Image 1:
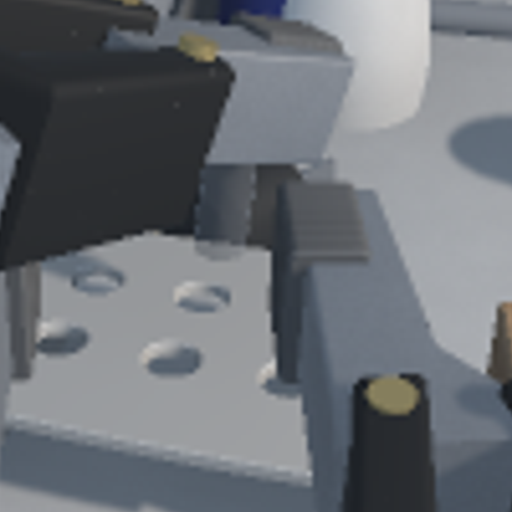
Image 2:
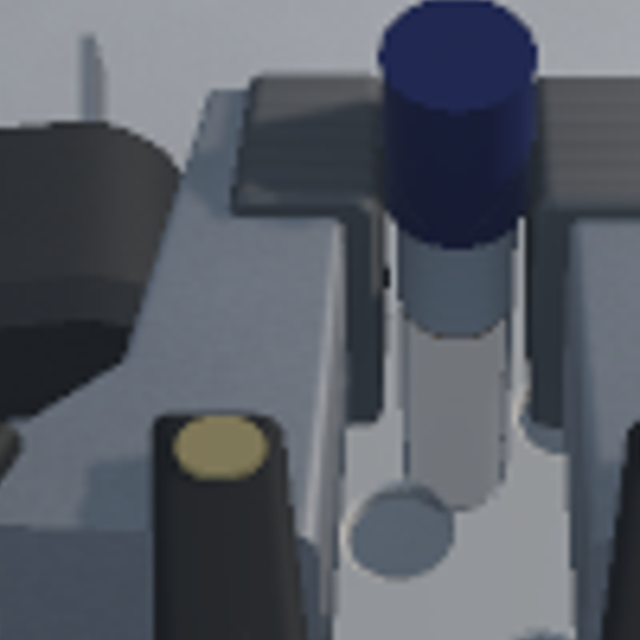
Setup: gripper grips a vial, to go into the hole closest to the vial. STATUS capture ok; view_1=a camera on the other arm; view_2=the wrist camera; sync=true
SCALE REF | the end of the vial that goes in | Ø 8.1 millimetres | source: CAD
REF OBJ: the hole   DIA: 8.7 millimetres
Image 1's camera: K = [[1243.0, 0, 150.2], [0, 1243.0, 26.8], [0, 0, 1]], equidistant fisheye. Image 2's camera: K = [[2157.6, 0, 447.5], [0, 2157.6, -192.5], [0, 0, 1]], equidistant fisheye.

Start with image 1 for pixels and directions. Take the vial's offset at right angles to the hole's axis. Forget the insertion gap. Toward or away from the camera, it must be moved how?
Away from the camera
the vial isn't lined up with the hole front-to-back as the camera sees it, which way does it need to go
back, away from the camera
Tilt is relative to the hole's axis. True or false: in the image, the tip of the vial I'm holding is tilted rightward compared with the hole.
False
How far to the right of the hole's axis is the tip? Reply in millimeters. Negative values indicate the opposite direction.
2.4
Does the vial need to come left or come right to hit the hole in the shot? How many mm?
Left, 2.4 mm
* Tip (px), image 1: [218, 248]
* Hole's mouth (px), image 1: [202, 296]
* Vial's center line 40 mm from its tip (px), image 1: [250, 13]
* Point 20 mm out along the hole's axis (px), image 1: [205, 190]
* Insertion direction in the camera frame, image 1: [0.00, 0.93, 0.36]
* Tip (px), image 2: [455, 472]
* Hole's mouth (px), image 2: [397, 530]
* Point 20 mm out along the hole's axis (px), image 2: [373, 410]
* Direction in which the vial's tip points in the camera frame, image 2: [0.00, 0.76, 0.65]
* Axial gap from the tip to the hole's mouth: 12.5 mm
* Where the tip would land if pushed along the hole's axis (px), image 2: [465, 544]
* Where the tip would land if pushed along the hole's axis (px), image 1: [216, 314]
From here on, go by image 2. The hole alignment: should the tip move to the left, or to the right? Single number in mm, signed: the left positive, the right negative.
5.4
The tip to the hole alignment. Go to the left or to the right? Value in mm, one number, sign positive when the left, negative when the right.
5.4
